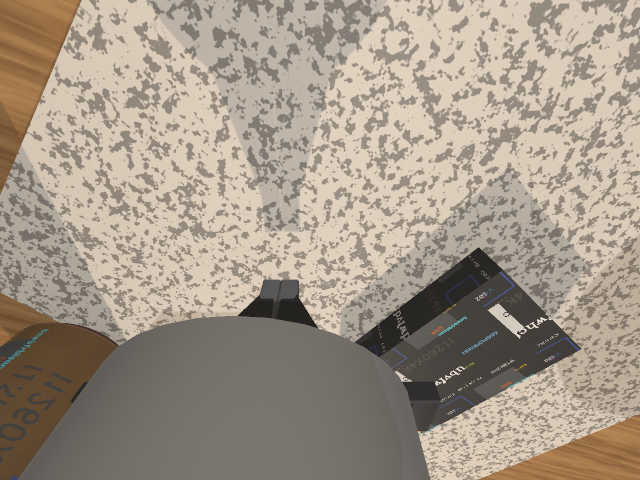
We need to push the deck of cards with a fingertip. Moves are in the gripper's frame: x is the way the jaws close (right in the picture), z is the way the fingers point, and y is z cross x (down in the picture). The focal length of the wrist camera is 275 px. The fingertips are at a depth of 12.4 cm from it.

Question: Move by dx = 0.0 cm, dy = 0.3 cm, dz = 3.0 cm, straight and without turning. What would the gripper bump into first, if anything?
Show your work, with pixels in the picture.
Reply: Path of the gripper's tip: (281, 286) to (288, 252)
Height above the table: 1.3 cm to -1.7 cm
After 1.4 cm, a finger hits the table at (299, 275).
Answer: The table
